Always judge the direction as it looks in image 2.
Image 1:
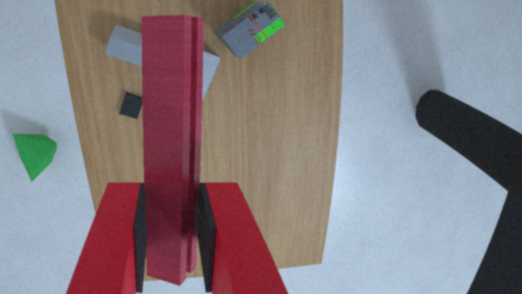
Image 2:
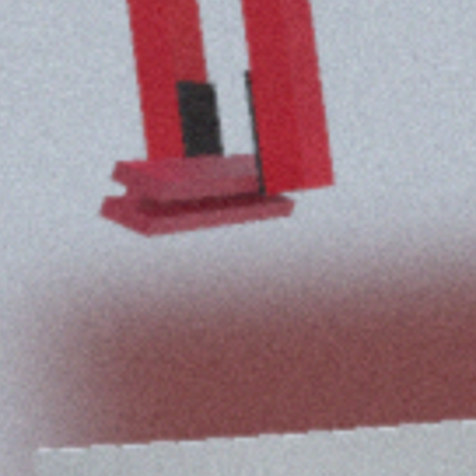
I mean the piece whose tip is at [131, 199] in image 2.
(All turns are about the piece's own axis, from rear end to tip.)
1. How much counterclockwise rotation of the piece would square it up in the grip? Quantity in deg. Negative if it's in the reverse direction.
+28
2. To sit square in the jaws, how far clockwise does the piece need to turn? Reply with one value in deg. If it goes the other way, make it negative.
-28
